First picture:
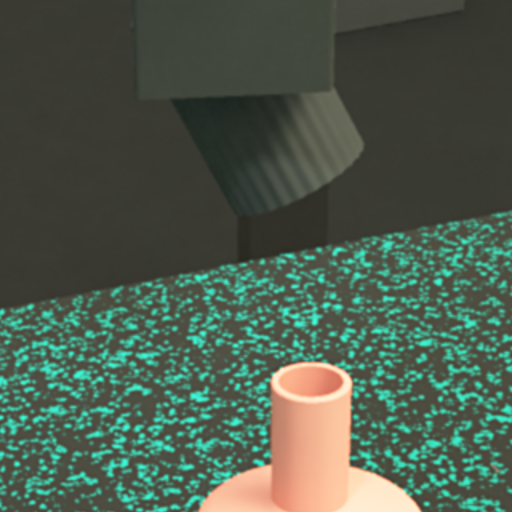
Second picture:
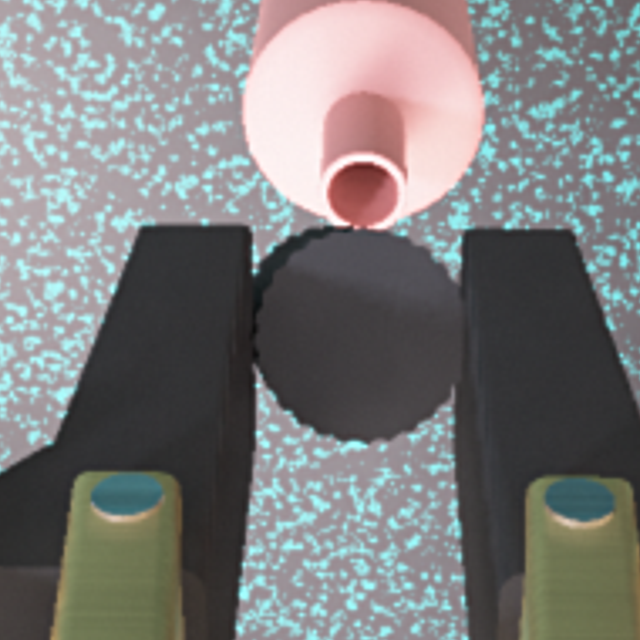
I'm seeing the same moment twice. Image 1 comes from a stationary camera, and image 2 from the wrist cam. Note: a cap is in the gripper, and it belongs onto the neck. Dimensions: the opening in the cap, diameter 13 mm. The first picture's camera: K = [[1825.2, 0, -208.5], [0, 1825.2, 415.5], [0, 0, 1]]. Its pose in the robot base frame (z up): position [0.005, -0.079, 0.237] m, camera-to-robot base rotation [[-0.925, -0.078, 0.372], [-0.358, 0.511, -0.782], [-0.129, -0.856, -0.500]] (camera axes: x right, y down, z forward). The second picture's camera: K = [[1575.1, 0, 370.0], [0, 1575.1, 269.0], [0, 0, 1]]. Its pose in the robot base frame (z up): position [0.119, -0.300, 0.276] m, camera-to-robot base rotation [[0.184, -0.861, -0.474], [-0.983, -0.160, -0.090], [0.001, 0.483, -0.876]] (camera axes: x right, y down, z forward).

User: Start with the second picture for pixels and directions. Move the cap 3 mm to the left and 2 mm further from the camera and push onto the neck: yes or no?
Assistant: No. That move goes the wrong way. Swing the cap's rear end 6 deg to the left and 27 deg further from the camera, pivoting on its leading end. Shift the cap 3 mm to the right and 2 mm further from the camera. Then push it straight on.
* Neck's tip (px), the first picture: [310, 381]
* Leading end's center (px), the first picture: [297, 177]
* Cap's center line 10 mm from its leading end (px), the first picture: [262, 114]
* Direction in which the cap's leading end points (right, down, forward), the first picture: [0.53, 0.81, 0.25]
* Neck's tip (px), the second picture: [363, 194]
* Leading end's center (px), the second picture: [332, 314]
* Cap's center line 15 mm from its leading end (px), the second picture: [346, 324]
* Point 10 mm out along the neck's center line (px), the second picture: [363, 231]
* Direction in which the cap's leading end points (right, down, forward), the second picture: [-0.12, -0.04, 0.99]
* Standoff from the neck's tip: 33 mm
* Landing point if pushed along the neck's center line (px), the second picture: [337, 177]
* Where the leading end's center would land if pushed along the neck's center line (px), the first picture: [295, 392]
